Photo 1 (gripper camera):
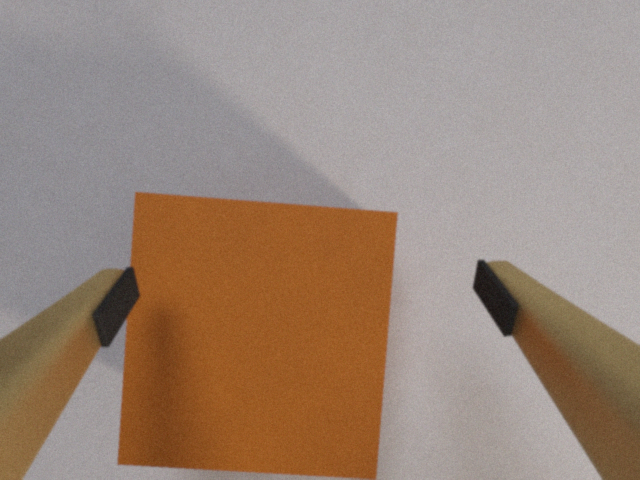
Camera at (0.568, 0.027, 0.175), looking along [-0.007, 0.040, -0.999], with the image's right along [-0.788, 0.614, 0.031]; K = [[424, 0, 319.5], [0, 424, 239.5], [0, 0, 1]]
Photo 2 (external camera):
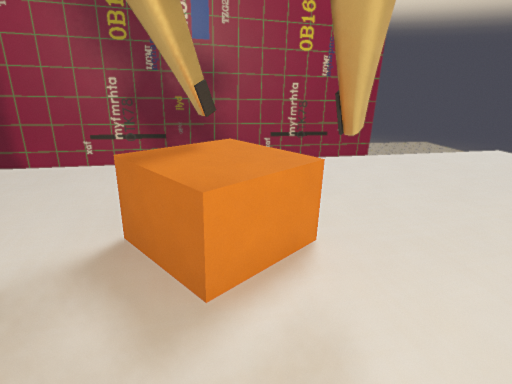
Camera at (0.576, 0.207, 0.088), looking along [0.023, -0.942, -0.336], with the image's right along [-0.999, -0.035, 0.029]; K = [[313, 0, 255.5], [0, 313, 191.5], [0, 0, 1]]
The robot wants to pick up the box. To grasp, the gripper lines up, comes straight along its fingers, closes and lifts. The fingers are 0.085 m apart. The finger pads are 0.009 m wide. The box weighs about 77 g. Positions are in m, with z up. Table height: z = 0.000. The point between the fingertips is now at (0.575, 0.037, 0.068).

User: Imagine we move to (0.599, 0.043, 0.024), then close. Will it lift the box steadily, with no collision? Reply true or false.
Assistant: true

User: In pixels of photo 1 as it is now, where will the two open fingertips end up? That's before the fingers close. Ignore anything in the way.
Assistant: (146, 320) and (385, 314)

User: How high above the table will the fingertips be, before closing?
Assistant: 0.024 m
